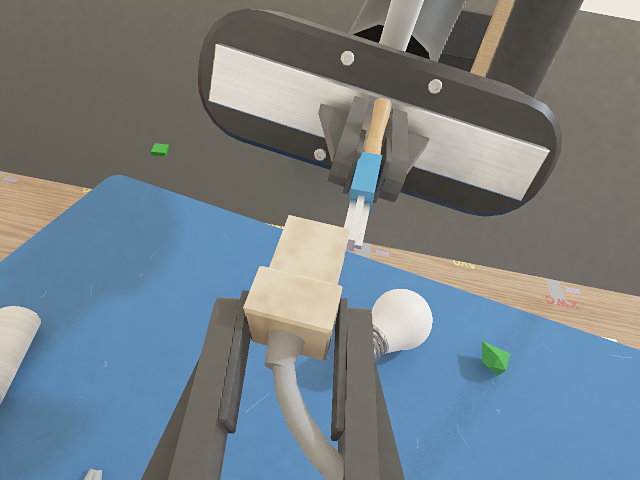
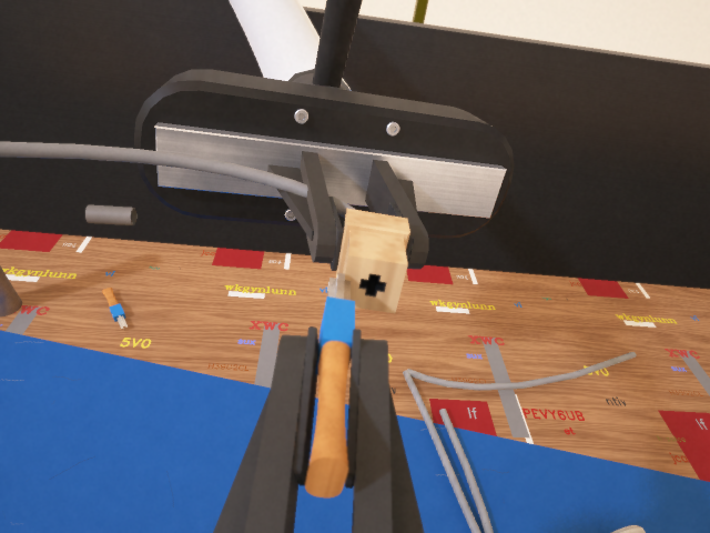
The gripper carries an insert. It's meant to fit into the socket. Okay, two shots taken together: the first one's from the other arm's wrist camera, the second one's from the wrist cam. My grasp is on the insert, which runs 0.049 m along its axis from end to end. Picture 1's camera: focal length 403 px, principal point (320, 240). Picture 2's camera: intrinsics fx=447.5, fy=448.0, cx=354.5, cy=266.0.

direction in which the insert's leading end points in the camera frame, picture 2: [0.01, -0.49, 0.87]
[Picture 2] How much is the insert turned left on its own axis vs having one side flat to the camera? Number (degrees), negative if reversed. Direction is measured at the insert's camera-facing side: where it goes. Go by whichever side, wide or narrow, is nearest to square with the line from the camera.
-7
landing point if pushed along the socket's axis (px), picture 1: (350, 247)
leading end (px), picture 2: (339, 281)
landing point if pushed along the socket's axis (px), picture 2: (339, 280)
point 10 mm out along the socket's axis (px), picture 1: (327, 206)
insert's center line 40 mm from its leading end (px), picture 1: (377, 130)
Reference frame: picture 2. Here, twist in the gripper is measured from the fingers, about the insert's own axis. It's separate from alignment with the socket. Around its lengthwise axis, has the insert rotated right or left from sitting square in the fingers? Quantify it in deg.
right, 9 degrees
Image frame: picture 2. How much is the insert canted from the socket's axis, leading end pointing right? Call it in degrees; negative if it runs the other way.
-1
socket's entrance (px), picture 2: (372, 285)
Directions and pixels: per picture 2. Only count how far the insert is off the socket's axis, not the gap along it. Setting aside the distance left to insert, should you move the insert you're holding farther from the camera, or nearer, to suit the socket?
Farther
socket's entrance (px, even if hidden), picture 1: (317, 239)
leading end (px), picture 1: (350, 245)
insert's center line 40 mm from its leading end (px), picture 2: (330, 421)
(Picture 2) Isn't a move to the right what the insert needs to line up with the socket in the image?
Yes
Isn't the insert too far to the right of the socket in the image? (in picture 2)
No
